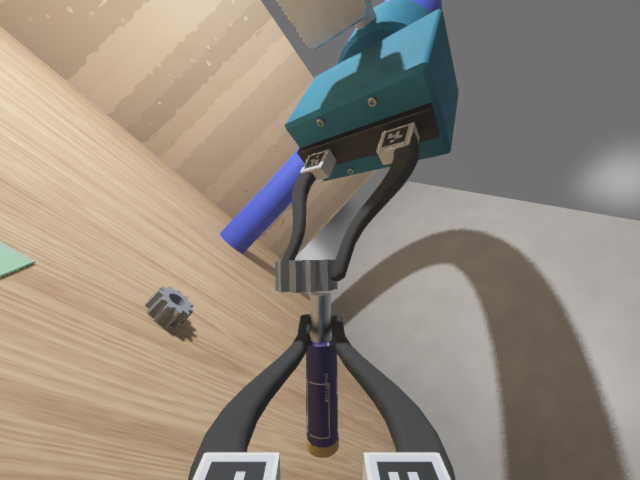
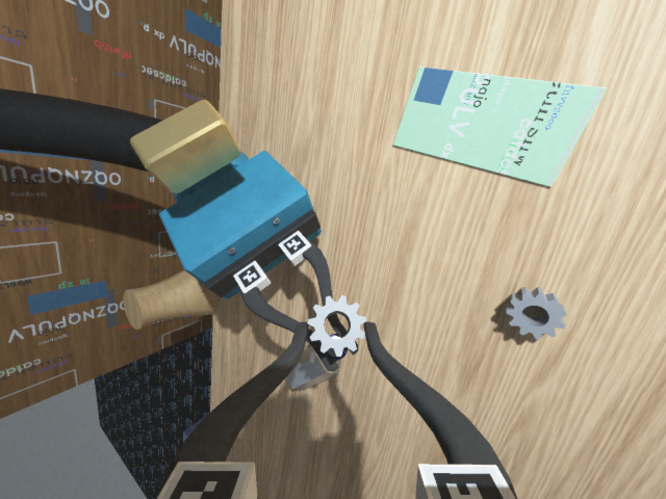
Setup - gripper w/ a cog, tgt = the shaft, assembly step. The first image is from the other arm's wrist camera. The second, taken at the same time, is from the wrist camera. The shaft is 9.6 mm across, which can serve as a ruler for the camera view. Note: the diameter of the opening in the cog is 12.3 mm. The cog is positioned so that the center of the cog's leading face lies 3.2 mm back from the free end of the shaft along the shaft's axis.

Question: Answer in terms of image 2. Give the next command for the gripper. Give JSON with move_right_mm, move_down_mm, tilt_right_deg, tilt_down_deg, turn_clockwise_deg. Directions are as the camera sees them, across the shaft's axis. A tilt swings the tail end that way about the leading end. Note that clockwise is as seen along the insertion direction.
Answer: {"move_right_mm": -0.3, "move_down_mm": 9.6, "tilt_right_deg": -3, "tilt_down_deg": -2, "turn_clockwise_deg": 0}
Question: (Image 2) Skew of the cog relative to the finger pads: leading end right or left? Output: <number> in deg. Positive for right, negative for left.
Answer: -3
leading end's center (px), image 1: (306, 289)
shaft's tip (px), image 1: (320, 294)
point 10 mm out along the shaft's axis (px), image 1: (320, 272)
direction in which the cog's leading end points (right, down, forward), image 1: [0.03, 0.99, -0.10]
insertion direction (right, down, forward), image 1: [0.01, 1.00, -0.05]
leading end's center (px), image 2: (336, 326)
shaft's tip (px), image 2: (335, 346)
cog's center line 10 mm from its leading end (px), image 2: (337, 324)
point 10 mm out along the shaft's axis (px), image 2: (335, 346)
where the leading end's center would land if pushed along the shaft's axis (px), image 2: (336, 326)
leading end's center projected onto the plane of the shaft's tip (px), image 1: (306, 296)
